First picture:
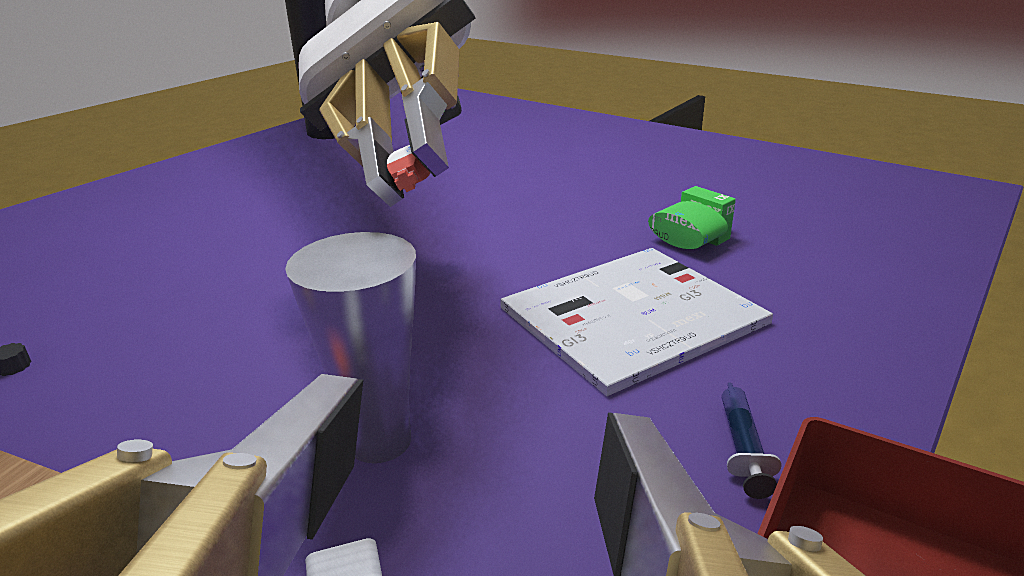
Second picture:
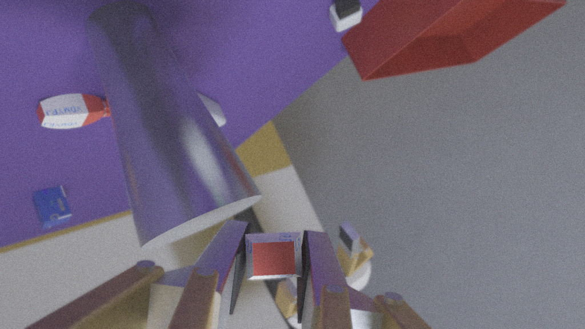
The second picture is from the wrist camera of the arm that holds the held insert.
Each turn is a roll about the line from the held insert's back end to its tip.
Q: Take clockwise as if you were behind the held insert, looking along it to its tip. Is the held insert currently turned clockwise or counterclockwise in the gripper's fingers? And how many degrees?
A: 10° counterclockwise
